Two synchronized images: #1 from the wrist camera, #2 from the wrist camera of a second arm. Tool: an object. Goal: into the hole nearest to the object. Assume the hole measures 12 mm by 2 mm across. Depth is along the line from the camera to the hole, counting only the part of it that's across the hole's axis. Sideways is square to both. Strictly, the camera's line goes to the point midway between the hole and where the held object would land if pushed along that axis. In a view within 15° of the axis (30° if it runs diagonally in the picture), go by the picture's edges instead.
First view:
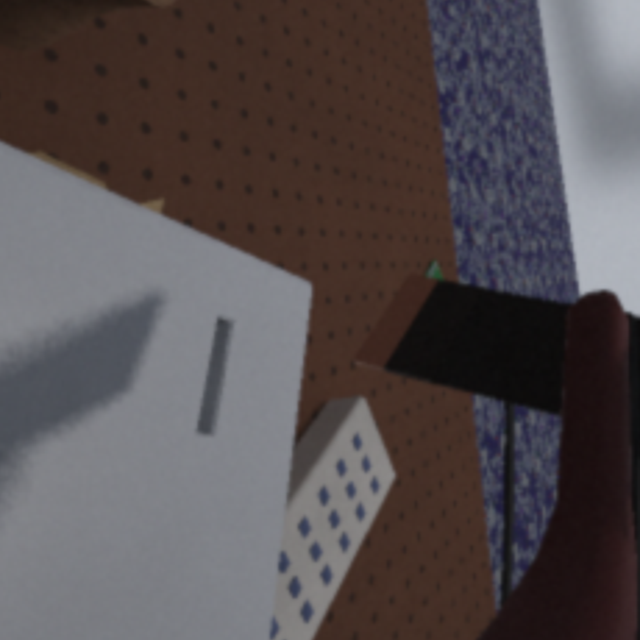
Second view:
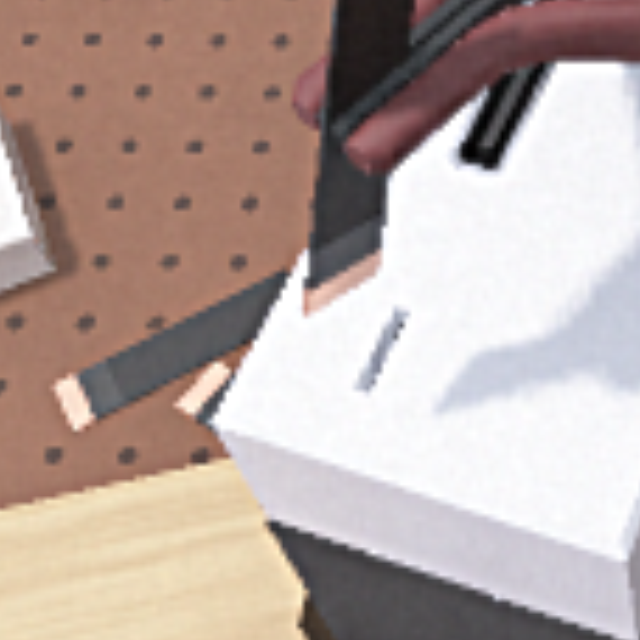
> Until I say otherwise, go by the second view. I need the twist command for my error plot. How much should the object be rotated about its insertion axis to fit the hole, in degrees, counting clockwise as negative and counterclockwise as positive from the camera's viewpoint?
20°
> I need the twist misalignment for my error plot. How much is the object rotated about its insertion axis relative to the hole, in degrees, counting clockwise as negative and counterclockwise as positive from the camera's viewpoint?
-20°
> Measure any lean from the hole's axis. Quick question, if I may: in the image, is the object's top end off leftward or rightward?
It is off 19° rightward.
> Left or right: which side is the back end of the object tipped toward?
Right
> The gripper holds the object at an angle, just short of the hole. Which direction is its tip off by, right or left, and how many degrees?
Left, 19 degrees
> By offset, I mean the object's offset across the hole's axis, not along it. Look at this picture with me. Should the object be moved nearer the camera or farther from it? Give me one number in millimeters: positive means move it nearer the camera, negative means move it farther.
-2.6 mm
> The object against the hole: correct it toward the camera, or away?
away
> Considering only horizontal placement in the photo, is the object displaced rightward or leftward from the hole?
It's displaced leftward.
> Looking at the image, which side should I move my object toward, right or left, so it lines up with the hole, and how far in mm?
Right, 2.3 mm
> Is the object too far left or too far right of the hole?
left
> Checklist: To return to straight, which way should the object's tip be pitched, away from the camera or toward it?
The tip should be pitched 10° away from the camera.
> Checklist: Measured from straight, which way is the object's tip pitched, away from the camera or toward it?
The tip is pitched 10° toward the camera.
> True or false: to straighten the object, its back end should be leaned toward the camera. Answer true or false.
true
